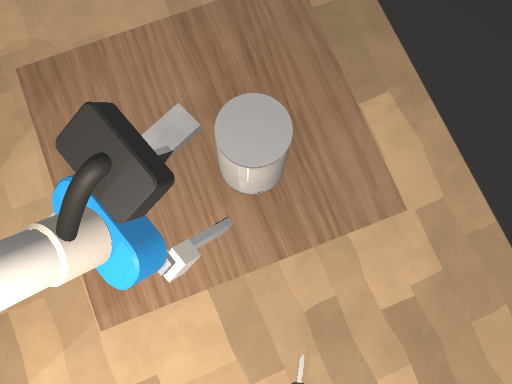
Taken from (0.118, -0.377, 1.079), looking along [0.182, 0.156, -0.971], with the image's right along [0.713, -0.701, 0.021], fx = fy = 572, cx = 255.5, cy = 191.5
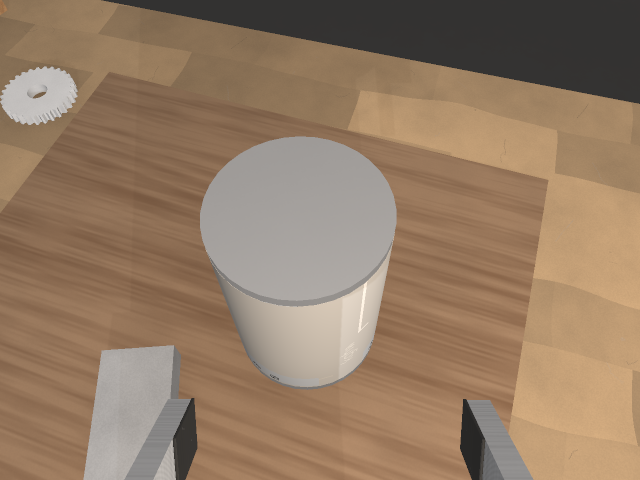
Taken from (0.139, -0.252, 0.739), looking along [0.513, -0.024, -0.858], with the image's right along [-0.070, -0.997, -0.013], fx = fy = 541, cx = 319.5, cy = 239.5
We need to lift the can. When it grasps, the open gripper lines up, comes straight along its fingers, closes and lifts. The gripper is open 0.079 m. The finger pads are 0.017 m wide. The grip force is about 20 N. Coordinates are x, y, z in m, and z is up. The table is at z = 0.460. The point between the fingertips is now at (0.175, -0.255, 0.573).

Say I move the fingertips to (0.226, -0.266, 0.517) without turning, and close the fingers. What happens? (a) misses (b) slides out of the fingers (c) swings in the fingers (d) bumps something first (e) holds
d

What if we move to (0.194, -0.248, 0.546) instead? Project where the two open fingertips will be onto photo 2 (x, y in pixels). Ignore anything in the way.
(193, 389) and (414, 389)

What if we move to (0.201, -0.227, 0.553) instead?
(133, 367) and (356, 368)
